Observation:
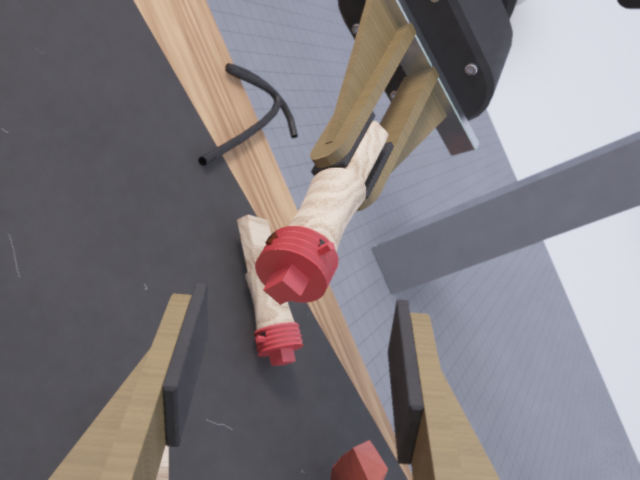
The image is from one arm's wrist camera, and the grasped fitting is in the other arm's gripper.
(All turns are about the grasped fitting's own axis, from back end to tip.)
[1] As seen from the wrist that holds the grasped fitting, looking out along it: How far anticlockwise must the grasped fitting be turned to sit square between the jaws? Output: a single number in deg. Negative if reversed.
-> 15.4
